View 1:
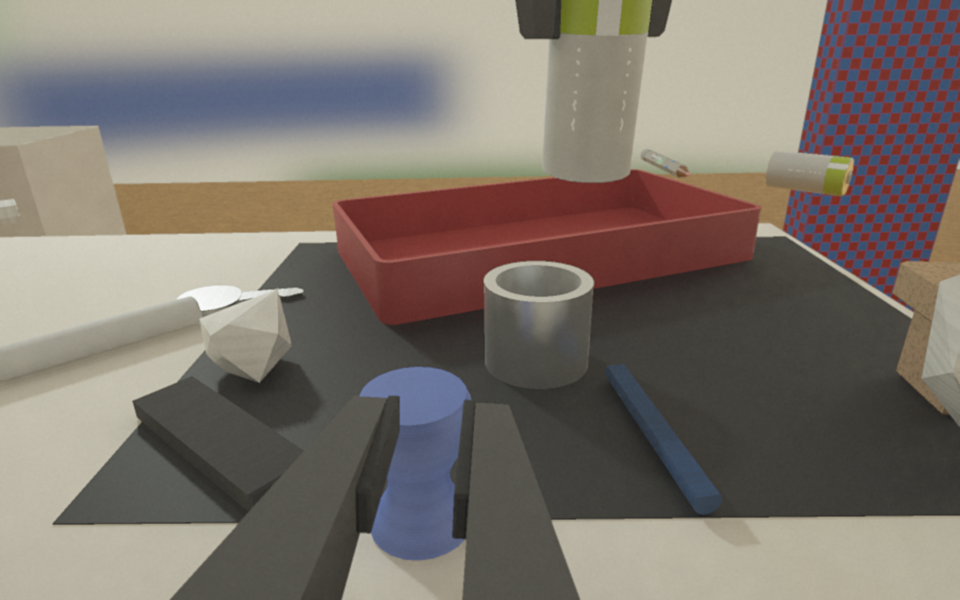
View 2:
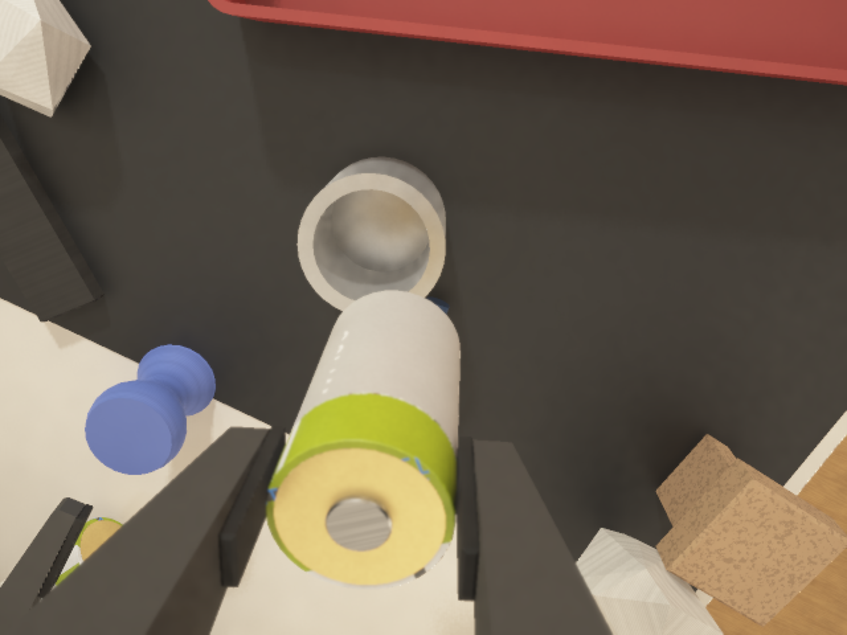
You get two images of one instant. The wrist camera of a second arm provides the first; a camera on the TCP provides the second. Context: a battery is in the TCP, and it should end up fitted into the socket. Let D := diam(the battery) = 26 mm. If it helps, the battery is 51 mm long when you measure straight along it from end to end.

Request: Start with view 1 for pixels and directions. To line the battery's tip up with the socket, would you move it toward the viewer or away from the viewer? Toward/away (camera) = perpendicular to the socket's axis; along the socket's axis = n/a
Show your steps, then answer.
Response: View 1: tip at [585, 169], socket at [538, 280]
View 2: tip at [395, 349], socket at [371, 248]
Let g be the gap along the axis, d the offset away from view 1's camera, and s the offset to the right in view 1
s ≈ 13.3 mm
In view 1 it looks 33.2 mm out along the axis: 0.93 g + 0.37 d - 0.01 s = 33.2
In view 2 it looks 16.8 mm out along the axis: 0.26 g - 0.94 d + 0.21 s = 16.8
Solving: g = 37.6 mm, d = -4.5 mm
=> away
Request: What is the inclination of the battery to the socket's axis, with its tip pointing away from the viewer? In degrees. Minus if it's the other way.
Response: +5
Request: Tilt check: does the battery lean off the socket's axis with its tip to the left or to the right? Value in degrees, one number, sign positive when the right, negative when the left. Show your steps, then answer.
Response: Tip at [585, 169]
30 mm back along its center line: [595, 63]
If it were straight, that would be at [591, 62]
The difference has a component of 3.4 px to the right
At about 3.66 px/mm, that's 3.4 / 3.66 = 0.9 mm
Its tail end leans asin(0.9 / 30) = 2° that way, so its tip points to the left
=> -2
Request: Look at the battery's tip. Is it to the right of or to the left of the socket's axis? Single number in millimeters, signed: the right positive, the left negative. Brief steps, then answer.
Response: Tip at [585, 169], socket at [538, 280]
Gap along the axis ≈ 37.6 mm
Pushed straight in, it lands at [579, 286]
Its miss has a component of 40.9 px to the right
Scale that way ≈ 3.07 px/mm
Offset = 40.9 / 3.07 = 13.3 mm
=> +13.3
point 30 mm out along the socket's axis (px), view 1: [540, 190]
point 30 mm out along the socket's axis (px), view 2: [356, 284]
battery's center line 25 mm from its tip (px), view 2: [380, 418]
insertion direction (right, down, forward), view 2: [0.03, -0.34, 0.94]
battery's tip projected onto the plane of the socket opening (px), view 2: [405, 292]
